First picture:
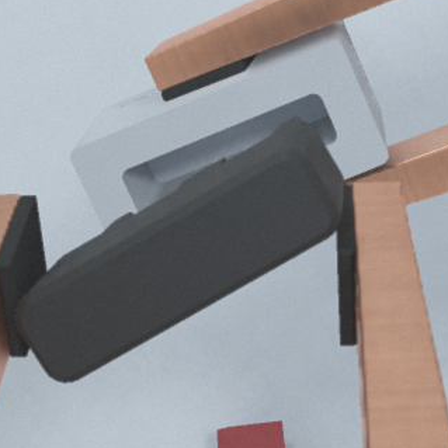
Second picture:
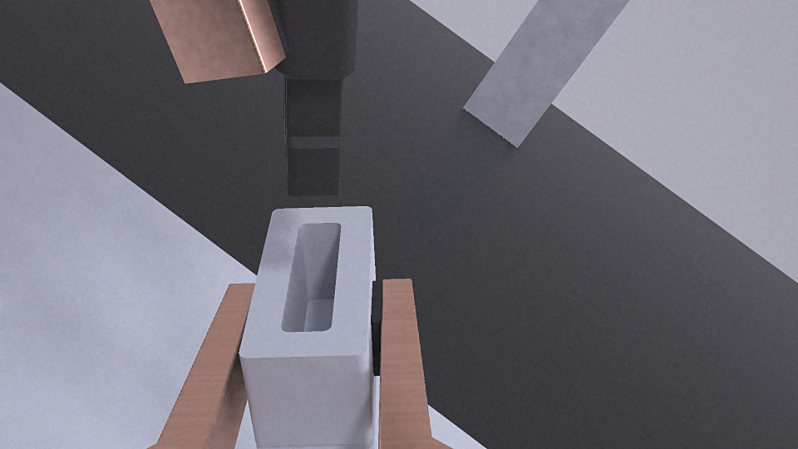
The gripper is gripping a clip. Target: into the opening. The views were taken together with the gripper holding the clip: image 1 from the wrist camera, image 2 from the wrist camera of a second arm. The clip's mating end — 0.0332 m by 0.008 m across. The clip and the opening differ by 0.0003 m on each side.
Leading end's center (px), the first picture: (219, 193)
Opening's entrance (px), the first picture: (229, 156)
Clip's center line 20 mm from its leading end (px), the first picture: (199, 227)
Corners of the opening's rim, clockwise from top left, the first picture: (119, 172), (318, 90), (340, 140), (142, 221)
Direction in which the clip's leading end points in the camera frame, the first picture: [0.03, -0.14, 0.99]
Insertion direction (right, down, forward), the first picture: [-0.01, -0.22, 0.97]
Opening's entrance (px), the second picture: (313, 272)
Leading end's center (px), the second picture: (309, 150)
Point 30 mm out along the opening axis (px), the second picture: (297, 125)
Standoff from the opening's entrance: 26 mm
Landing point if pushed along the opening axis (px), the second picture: (321, 276)
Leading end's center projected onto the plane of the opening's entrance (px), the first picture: (232, 144)

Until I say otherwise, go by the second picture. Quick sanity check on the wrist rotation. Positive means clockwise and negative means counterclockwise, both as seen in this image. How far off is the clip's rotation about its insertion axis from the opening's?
-8°

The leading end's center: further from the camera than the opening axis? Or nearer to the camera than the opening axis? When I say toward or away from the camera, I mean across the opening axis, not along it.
Nearer

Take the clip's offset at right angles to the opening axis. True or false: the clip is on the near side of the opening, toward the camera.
True

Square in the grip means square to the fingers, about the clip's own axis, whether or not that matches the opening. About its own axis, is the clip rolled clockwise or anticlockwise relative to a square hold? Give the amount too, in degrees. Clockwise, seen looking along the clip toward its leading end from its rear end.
29 degrees anticlockwise

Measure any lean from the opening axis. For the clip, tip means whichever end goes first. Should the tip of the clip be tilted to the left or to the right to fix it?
The tip should be tilted to the right.

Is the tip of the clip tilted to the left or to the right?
The tip is tilted to the left.
